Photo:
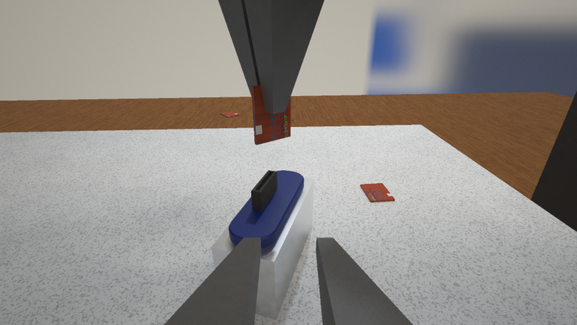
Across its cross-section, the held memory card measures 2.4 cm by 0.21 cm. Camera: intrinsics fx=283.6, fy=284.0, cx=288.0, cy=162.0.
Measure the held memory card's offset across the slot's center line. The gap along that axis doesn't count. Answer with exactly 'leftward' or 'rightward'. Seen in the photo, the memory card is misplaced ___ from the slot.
rightward
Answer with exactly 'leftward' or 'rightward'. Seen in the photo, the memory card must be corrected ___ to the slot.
leftward
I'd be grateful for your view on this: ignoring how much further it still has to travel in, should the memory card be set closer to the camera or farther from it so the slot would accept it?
farther
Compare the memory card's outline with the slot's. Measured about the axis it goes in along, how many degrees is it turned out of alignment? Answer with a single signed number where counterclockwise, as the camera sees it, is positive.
-35 degrees
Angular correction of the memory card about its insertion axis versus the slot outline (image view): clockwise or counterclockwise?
counterclockwise
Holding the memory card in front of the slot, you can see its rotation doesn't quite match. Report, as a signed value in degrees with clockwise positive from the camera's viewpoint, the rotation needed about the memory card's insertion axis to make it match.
-35 degrees
